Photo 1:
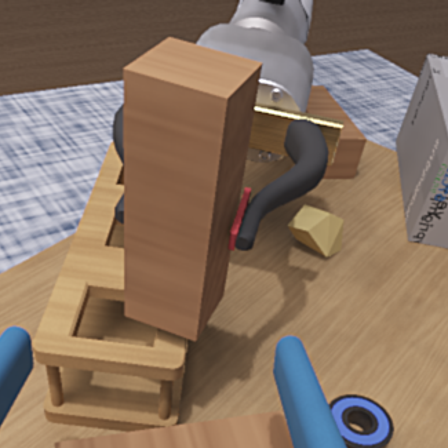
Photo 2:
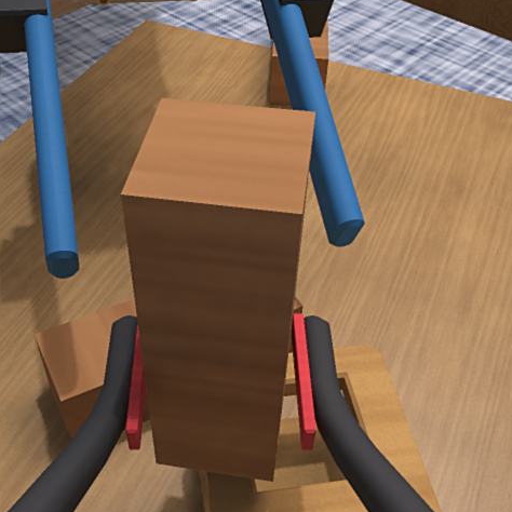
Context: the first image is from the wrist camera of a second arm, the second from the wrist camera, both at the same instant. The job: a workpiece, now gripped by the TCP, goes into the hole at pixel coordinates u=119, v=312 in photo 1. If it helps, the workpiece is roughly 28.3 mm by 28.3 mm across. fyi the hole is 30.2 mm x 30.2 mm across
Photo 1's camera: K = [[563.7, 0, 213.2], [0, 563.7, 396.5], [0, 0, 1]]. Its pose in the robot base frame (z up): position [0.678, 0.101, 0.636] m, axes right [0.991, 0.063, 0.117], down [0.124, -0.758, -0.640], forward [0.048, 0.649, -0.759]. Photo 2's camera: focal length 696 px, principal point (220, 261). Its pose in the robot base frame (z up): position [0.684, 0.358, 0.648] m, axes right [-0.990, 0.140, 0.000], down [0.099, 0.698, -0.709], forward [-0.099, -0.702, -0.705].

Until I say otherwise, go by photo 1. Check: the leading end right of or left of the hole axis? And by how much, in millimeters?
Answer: 21.1 mm right
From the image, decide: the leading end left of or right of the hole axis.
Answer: right
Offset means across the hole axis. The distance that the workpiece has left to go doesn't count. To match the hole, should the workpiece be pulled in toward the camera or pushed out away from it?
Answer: Pushed out
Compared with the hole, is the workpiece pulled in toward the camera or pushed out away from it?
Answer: Pulled in
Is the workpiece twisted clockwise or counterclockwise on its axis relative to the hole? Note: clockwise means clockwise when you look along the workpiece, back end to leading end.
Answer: clockwise
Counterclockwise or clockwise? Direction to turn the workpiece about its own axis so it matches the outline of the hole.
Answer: counterclockwise
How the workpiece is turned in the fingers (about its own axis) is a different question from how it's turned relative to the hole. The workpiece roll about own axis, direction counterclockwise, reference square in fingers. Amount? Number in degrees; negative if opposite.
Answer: -10
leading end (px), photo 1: (175, 305)
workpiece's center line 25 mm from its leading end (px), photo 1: (180, 250)
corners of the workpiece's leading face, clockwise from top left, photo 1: (157, 273), (223, 296), (195, 341), (124, 315)
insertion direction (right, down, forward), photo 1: [-0.12, 0.64, 0.76]
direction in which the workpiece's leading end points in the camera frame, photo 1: [-0.12, 0.64, 0.76]
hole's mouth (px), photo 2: (303, 428)
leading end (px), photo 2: (223, 421)
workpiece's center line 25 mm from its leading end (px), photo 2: (224, 361)
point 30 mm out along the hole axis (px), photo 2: (314, 358)
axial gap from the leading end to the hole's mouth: 7.6 mm
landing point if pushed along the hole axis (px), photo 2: (223, 437)
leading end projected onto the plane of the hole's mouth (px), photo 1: (174, 320)
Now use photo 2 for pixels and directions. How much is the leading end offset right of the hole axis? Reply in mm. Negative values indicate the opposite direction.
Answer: -20.6
